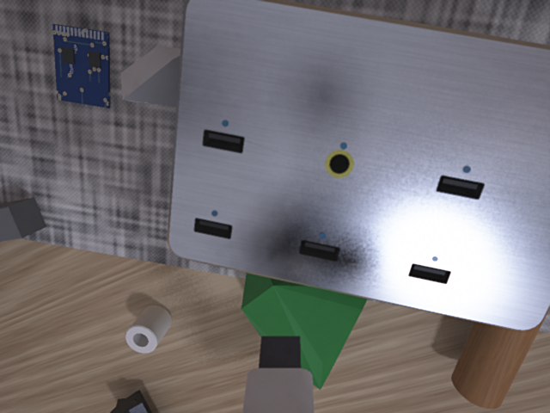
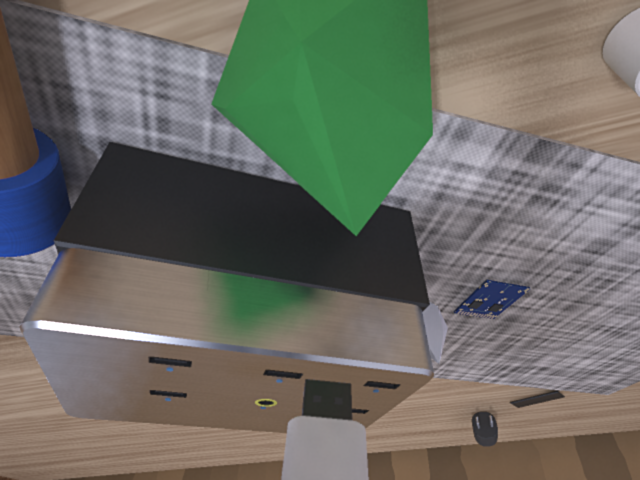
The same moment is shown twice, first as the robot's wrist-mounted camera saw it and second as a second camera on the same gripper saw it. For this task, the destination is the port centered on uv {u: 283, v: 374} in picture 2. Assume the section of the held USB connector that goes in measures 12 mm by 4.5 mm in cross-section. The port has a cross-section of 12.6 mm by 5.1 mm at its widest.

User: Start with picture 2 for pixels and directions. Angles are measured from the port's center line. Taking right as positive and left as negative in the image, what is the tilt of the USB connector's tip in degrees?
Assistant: 3°

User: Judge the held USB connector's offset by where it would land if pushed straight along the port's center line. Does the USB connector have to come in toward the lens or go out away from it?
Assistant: out

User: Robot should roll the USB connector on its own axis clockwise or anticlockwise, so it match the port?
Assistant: clockwise

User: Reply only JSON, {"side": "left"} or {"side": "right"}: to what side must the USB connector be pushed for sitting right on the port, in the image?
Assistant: {"side": "left"}

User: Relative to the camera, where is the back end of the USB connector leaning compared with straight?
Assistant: Toward the camera
